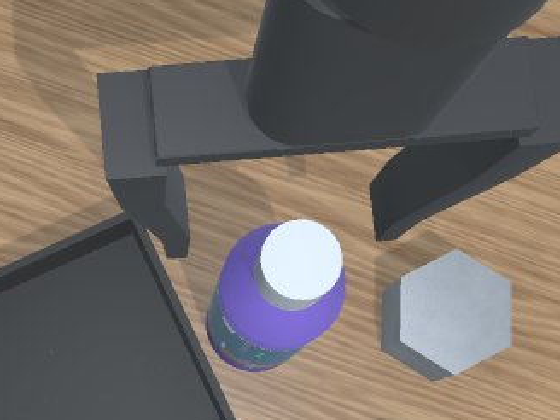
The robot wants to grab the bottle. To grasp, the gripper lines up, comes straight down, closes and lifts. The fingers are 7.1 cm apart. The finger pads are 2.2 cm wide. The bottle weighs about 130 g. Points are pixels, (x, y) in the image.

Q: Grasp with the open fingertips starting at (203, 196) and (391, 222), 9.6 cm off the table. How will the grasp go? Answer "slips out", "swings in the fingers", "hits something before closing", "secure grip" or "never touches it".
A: slips out
